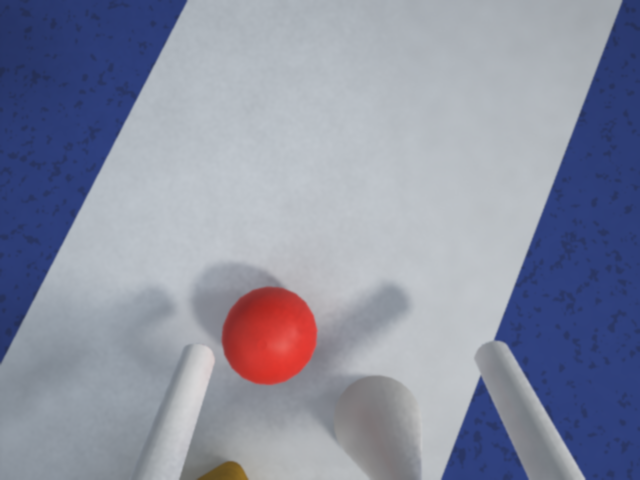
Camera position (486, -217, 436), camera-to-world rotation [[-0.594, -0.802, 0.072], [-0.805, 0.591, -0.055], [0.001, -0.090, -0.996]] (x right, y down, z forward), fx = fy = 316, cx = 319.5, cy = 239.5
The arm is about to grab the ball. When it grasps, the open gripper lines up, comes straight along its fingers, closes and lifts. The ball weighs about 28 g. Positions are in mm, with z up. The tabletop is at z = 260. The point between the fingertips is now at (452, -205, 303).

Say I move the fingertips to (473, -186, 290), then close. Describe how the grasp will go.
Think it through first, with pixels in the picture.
Open fingertips: (161, 333) and (398, 331)
Their height above the table: 30 mm
Way in: clear.
The fingers overlap it by 18 mm from their tips.
Width at the pads: 41 mm
Once gripped, the pads press on it about 15° from head-on.
Weight: about 28 g
Center of mass: (270, 333)
The pads can hold that.
Answer: It's held firmly, and lifts cleanly.
